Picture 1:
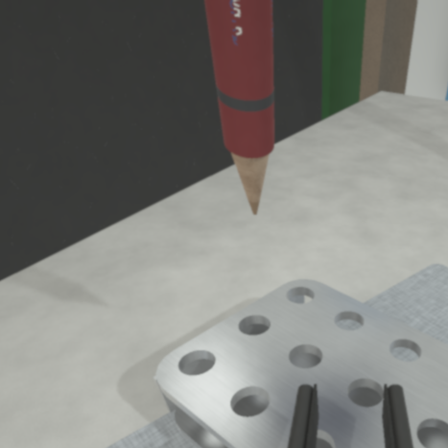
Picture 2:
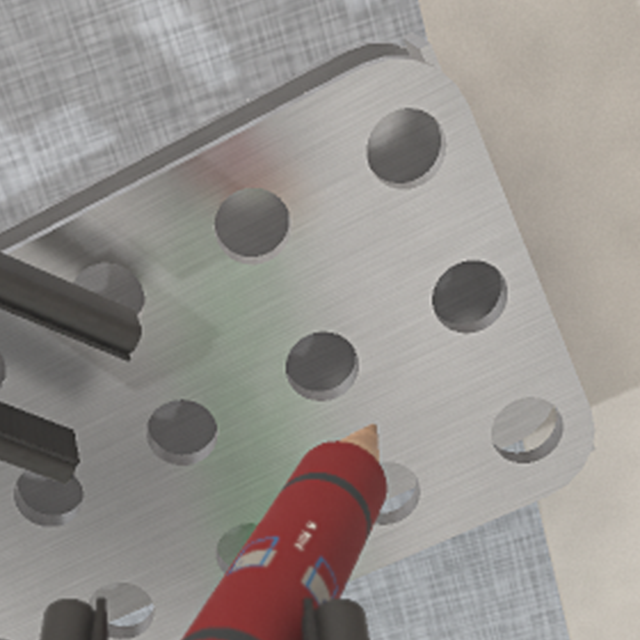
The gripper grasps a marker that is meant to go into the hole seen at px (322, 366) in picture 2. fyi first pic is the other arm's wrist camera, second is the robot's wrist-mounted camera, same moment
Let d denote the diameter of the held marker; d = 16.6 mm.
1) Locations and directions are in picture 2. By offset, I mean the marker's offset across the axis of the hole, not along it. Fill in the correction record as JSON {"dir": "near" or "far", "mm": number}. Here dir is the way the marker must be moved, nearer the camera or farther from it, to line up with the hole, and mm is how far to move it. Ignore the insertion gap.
{"dir": "far", "mm": 18.6}
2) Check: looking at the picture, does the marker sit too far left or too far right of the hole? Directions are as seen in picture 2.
Too far right
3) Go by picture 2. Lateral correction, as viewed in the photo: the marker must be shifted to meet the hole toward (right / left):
Left
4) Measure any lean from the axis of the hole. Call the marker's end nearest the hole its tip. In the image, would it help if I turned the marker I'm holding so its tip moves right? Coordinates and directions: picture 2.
No
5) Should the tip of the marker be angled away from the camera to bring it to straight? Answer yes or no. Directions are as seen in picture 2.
no
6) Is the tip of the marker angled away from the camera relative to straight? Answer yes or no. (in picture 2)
yes
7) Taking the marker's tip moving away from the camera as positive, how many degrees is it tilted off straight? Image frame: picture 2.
8°
